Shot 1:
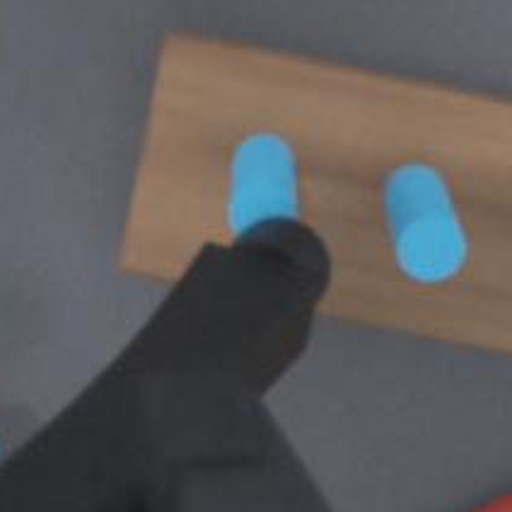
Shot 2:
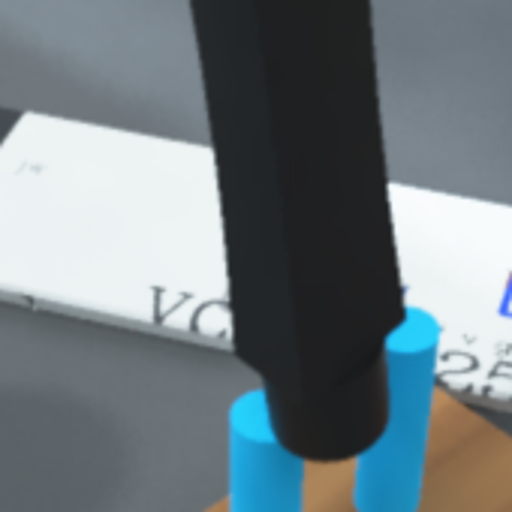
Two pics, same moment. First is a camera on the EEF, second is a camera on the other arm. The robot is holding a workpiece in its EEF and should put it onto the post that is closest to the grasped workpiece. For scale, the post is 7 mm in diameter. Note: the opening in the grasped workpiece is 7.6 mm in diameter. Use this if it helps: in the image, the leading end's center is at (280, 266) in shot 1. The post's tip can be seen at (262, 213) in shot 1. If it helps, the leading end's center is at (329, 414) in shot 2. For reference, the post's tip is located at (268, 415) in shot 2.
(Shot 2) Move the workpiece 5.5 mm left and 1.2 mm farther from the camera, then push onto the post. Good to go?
No. Tilt the workpiece's back end 6° right and 12° farther from the camera, pivoting on its leading end. Then make that move, and push it straight on.
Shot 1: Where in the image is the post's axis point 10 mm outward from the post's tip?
(262, 237)
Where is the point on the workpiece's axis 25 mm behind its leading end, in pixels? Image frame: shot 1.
(220, 339)
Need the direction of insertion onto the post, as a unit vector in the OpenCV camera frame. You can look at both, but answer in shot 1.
[0.09, -0.32, 0.94]
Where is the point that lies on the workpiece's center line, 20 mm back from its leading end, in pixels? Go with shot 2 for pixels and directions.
(312, 265)
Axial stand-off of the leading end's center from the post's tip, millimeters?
1.5 mm
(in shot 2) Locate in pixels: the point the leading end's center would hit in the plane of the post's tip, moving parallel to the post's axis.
(328, 426)
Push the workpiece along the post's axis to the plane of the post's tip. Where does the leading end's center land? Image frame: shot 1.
(280, 262)
